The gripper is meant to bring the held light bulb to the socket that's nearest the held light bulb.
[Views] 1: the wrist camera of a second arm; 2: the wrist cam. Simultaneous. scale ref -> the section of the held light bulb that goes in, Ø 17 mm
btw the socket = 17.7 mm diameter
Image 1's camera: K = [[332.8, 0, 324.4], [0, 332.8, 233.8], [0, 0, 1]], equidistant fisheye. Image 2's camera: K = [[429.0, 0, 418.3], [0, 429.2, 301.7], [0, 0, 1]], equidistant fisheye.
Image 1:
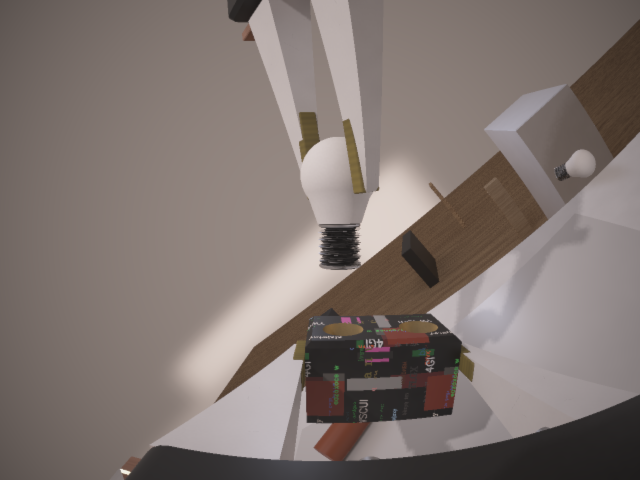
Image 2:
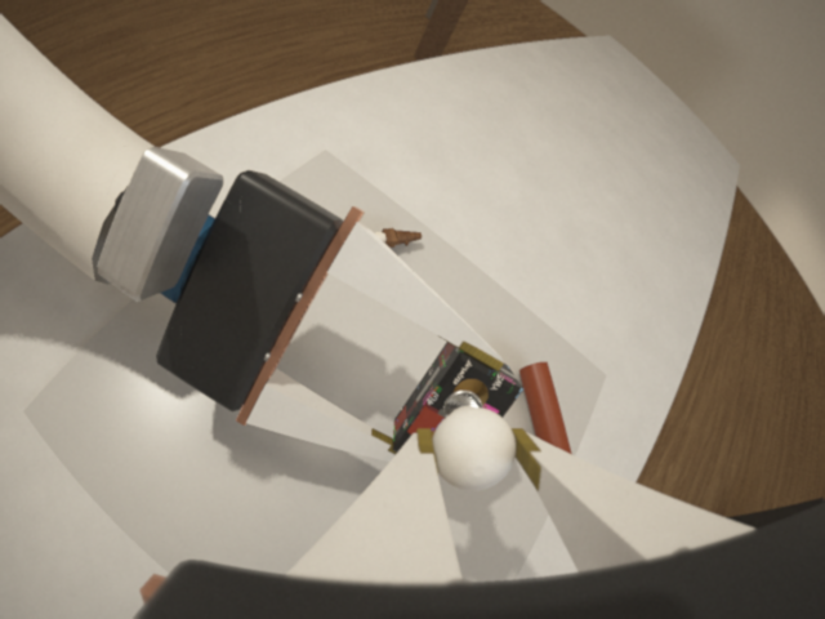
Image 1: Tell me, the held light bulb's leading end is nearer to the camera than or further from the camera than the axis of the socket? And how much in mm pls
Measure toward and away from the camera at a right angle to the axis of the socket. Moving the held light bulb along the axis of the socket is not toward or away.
10.3 mm nearer
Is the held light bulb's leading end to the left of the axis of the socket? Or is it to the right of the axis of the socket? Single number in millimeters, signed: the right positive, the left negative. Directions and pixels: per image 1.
-1.5
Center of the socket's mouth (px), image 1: (343, 329)
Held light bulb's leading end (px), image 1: (340, 266)
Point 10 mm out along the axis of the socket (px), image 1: (343, 307)
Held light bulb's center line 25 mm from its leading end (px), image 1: (339, 202)
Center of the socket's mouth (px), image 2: (470, 395)
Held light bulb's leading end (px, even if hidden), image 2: (462, 407)
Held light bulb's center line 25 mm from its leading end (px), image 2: (469, 435)
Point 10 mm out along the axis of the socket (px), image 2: (473, 403)
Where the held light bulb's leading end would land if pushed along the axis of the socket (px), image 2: (455, 382)
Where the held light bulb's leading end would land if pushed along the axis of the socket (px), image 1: (339, 337)
